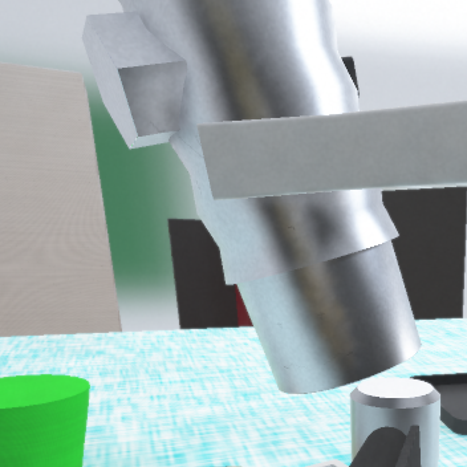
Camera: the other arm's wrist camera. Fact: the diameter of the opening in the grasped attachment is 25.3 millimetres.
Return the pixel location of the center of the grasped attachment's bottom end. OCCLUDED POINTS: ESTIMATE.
(351, 365)
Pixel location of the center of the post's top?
(395, 387)
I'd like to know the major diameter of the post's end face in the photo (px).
75 px
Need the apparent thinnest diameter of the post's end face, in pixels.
20 px
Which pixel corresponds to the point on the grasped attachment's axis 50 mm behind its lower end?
(268, 126)
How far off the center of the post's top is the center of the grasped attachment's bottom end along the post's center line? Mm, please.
10 mm
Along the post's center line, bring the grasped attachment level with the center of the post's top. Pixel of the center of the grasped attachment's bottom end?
(351, 405)
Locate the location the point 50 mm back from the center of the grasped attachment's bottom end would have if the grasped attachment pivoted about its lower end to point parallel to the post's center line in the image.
(345, 119)
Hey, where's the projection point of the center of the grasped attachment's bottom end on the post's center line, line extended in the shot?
(395, 350)
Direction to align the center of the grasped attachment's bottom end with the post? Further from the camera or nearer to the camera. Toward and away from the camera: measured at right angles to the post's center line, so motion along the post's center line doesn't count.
further
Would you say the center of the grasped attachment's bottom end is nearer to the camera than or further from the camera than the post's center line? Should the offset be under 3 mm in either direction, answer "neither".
nearer
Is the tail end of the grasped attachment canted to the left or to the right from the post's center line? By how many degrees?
left, 17°
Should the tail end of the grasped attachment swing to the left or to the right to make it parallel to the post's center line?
right
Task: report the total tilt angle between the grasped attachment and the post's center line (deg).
17°
